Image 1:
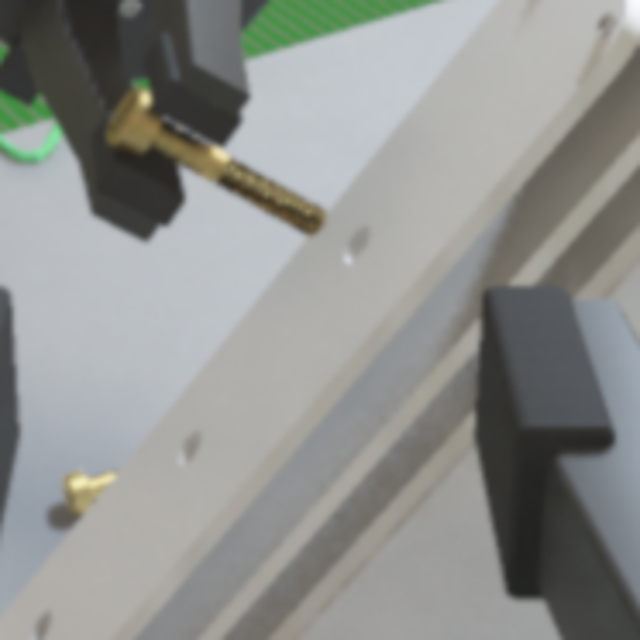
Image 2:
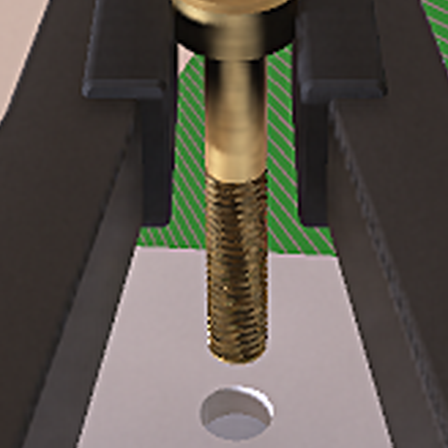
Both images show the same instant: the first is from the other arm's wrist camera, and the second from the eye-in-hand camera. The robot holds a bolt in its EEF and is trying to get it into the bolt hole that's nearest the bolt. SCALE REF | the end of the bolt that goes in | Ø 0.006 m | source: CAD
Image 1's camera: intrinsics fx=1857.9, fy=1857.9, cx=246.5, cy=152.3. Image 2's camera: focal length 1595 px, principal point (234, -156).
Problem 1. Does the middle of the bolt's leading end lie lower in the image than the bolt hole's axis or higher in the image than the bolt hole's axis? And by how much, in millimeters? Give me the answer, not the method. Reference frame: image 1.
0.2 mm lower
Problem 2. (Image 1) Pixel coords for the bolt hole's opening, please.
(357, 244)
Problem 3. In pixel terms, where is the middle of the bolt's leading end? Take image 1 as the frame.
(318, 223)
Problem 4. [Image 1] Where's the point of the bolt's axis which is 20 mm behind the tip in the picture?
(227, 173)
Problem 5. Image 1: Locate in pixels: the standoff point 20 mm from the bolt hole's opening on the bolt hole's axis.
(267, 194)
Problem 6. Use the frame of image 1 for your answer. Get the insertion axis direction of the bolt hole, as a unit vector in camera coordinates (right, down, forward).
[0.82, 0.46, 0.34]
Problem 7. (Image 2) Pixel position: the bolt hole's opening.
(236, 413)
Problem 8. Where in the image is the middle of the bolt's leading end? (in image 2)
(237, 345)
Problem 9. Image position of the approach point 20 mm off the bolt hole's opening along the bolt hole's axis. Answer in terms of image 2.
(235, 255)
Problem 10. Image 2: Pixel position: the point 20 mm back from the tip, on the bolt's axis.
(236, 180)
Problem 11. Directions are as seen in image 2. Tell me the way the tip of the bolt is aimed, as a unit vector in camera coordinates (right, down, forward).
[0.01, 0.91, 0.41]
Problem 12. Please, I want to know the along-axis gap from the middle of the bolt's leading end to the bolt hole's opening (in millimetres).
8.8
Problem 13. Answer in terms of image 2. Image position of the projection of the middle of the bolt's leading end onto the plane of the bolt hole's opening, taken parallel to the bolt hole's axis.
(237, 412)
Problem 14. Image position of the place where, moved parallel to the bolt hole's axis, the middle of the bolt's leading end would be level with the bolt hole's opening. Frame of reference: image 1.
(356, 245)
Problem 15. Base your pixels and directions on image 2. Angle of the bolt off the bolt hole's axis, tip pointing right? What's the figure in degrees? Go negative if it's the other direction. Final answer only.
0
